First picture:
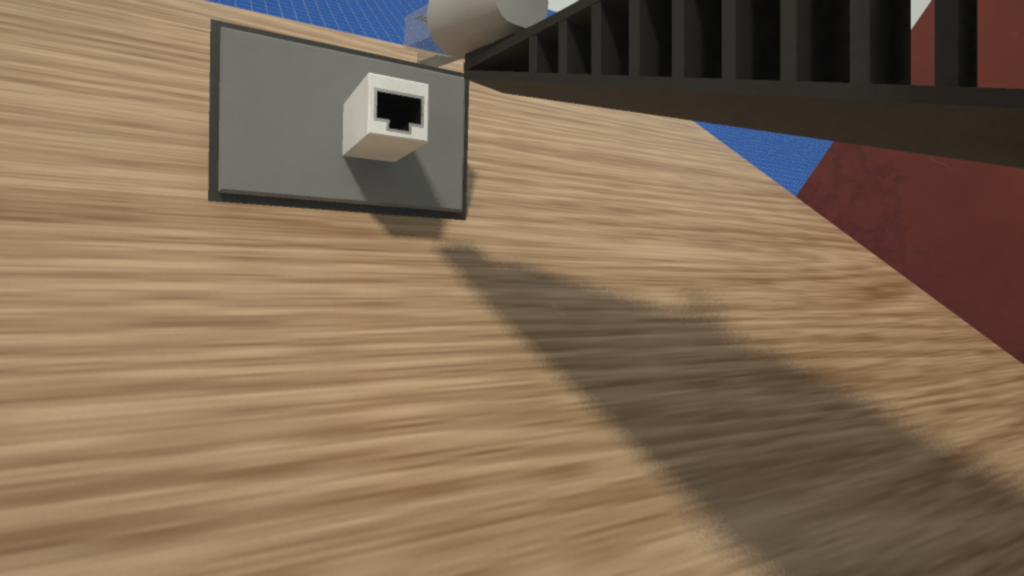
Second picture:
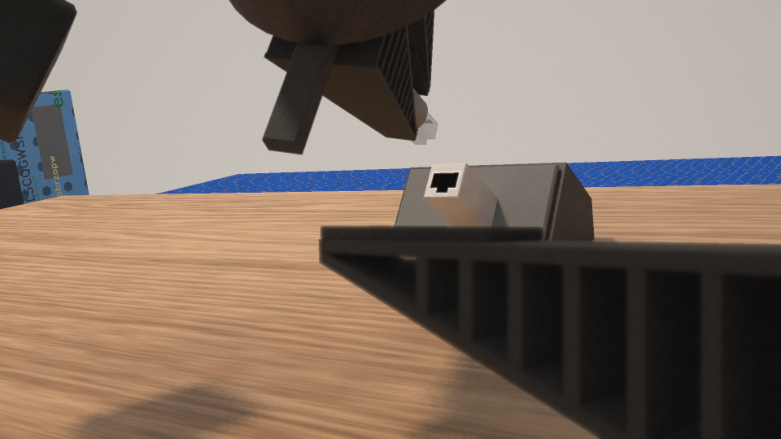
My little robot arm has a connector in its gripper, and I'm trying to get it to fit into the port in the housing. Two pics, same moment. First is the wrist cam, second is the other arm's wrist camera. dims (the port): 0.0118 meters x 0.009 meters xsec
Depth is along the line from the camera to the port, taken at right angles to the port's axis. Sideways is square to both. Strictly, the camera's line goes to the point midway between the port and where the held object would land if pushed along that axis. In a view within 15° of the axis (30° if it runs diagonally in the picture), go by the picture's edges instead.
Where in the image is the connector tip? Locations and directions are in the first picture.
(427, 39)

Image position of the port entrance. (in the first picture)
(399, 108)

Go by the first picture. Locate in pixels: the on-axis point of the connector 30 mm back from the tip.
(504, 5)

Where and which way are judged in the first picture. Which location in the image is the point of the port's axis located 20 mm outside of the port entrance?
(425, 85)

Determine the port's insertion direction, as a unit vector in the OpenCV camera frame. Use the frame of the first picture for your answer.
[-0.48, -0.03, 0.88]

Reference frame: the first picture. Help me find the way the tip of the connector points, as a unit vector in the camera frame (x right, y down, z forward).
[-0.58, -0.15, 0.80]

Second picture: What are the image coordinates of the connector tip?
(423, 131)

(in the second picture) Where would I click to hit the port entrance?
(444, 180)

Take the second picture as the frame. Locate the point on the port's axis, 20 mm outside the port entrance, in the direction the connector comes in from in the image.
(421, 155)

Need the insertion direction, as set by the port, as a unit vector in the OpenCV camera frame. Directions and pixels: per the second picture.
[0.50, 0.43, 0.75]

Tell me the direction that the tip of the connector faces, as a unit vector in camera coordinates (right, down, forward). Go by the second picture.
[0.41, 0.31, 0.86]

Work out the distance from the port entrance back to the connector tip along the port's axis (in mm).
22.2 mm

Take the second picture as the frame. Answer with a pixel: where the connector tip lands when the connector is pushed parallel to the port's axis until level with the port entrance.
(448, 159)

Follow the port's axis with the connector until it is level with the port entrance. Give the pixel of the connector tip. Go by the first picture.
(398, 70)

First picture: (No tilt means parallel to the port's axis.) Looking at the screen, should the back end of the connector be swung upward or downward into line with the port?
upward

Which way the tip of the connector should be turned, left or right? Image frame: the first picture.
It should be turned to the right.

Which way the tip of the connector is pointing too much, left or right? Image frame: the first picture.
It points too much to the left.

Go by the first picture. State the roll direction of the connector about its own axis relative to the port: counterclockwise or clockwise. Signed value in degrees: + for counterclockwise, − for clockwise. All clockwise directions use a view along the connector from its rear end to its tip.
1

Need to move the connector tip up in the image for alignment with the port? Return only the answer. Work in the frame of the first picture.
no

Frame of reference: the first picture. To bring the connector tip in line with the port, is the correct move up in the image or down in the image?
down

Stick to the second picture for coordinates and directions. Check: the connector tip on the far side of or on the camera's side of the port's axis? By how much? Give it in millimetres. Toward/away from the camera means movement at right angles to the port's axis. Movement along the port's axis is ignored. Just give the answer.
far side, 6.5 mm

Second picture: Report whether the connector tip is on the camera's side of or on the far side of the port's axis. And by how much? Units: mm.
far side, 6.5 mm

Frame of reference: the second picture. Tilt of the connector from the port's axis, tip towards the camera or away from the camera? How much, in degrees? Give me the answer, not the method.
away, 10 deg

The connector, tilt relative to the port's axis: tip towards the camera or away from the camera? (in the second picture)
away
